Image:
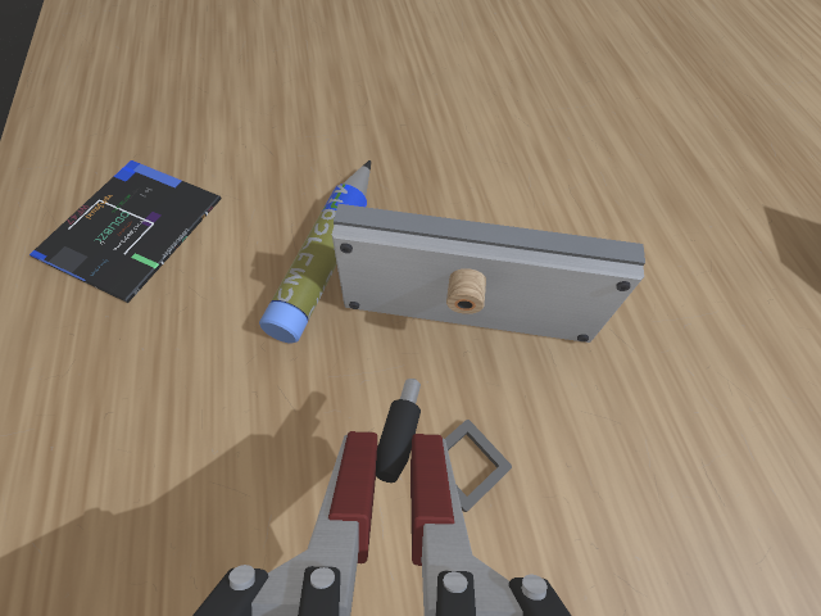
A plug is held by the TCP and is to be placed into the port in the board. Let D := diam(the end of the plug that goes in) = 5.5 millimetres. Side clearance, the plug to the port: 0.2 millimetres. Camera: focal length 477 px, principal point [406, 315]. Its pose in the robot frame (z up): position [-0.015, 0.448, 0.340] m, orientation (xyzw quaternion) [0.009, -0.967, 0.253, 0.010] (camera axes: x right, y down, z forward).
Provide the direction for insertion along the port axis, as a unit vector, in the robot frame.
[-0.14, -0.99, 0.00]
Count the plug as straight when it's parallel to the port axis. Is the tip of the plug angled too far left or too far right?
Too far right
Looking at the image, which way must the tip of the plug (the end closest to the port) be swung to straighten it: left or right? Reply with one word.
left
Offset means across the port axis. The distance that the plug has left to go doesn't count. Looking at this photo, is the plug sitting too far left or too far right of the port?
It's sitting too far left.
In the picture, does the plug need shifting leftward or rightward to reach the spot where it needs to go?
It needs shifting rightward.
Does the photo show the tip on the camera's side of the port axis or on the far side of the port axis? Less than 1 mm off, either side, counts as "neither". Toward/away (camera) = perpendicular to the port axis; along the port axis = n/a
Camera's side
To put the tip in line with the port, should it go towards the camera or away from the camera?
Away
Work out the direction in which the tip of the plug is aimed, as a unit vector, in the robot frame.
[-0.23, -0.94, -0.25]
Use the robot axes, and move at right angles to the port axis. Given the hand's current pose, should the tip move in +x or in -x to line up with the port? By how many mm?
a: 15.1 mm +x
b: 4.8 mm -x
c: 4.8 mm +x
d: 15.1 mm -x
d
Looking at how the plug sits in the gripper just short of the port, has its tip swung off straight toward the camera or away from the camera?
Its tip has swung 14° away from the camera.
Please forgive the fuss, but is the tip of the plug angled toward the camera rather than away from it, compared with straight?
No
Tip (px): [413, 381]
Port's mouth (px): [465, 304]
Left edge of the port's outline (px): [457, 303]
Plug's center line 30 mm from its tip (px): [390, 461]
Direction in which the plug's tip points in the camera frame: [0.23, -0.70, 0.68]
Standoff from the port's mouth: 37.6 mm
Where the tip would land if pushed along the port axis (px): [427, 289]
